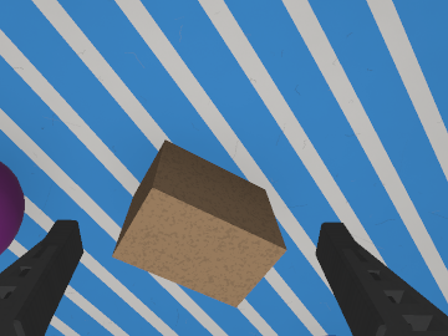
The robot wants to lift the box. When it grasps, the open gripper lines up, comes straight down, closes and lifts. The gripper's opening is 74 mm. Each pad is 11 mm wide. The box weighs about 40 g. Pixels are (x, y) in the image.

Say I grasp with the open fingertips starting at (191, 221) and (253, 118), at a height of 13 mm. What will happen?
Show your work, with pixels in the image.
Way in: a finger hits the box at (172, 274).
Answer: A finger hits the box on the way in.
